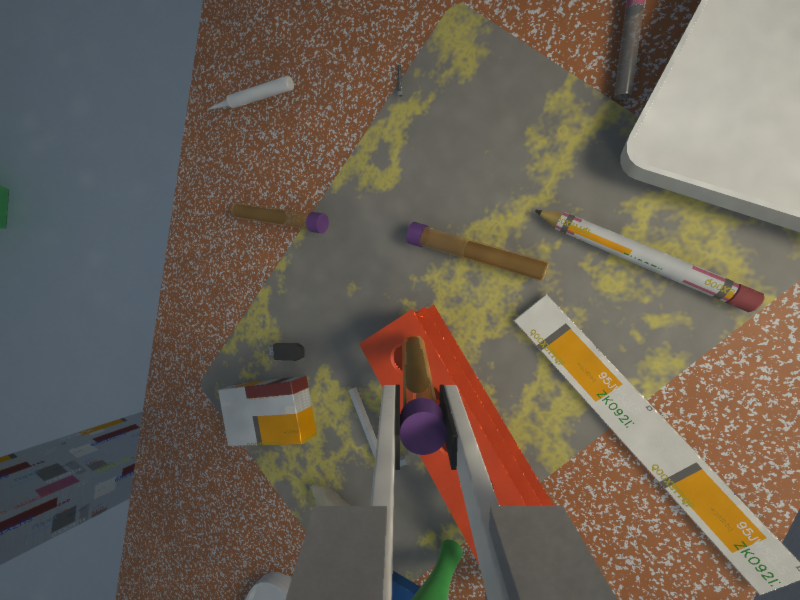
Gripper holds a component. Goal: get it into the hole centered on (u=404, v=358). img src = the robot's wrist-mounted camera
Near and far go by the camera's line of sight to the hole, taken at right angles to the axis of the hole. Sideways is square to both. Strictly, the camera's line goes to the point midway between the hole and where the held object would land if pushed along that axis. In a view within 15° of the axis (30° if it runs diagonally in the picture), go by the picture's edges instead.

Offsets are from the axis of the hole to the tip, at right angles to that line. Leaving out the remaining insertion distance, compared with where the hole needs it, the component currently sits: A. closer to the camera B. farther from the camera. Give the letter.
A
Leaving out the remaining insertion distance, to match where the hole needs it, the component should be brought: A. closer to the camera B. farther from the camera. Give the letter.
B
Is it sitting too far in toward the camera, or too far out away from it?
Too far in toward the camera
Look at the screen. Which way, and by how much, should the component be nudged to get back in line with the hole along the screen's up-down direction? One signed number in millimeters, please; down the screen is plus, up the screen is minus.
+5.5 mm
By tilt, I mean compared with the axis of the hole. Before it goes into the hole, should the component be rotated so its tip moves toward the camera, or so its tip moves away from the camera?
It should be rotated so its tip moves toward the camera.
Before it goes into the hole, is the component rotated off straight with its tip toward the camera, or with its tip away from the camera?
It's rotated with its tip away from the camera.
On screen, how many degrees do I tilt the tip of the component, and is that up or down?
18°, down
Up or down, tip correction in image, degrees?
Down 18°
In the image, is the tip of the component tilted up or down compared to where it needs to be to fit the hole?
up
